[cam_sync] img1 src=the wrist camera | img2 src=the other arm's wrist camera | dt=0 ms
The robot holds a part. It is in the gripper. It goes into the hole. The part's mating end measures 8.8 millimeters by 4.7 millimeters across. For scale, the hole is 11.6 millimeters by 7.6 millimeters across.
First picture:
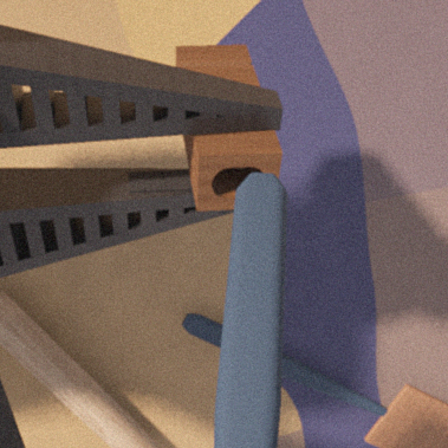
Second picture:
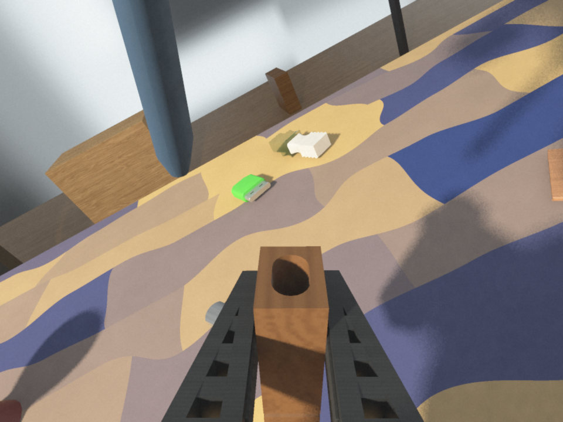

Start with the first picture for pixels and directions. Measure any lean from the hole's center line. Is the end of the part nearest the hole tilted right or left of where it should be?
right
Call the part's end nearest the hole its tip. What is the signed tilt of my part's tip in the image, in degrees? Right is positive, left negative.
13°
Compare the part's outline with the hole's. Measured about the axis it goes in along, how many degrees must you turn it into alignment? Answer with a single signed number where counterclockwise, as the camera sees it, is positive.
-5 degrees
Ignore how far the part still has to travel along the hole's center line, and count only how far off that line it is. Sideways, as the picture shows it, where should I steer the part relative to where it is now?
Further left
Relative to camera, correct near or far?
Far
